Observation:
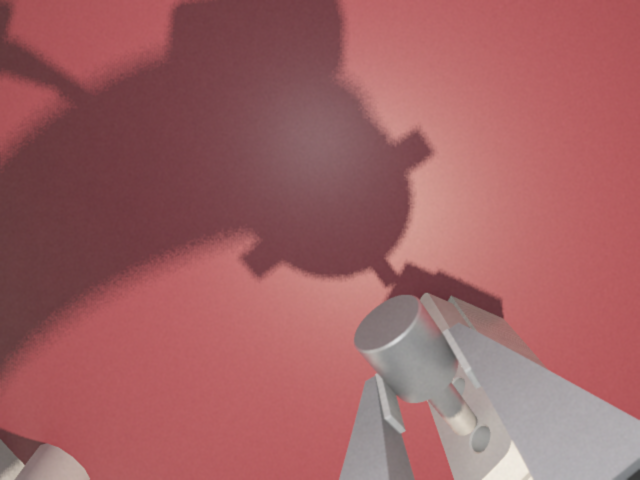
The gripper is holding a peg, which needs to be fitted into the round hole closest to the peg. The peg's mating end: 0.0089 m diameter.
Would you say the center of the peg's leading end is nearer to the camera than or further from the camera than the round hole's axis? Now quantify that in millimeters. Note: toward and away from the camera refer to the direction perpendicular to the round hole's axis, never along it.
5 mm further
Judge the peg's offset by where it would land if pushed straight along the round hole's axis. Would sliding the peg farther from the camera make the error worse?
Yes
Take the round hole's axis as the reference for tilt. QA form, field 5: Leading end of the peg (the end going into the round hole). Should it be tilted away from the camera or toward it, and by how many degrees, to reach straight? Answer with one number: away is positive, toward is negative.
-19.3°
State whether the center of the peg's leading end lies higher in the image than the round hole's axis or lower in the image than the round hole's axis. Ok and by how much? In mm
4 mm higher
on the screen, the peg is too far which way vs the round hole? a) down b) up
b
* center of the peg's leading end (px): x=465, y=424
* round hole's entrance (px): x=479, y=438
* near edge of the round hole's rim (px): x=488, y=440
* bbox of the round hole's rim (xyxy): [470, 425, 489, 452]
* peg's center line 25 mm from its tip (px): x=433, y=382
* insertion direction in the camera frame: [0.91, 0.40, 0.10]
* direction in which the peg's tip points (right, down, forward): [0.60, 0.77, 0.23]
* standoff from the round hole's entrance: 4 mm
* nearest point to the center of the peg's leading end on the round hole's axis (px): x=471, y=437
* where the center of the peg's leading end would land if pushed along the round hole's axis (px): x=473, y=426
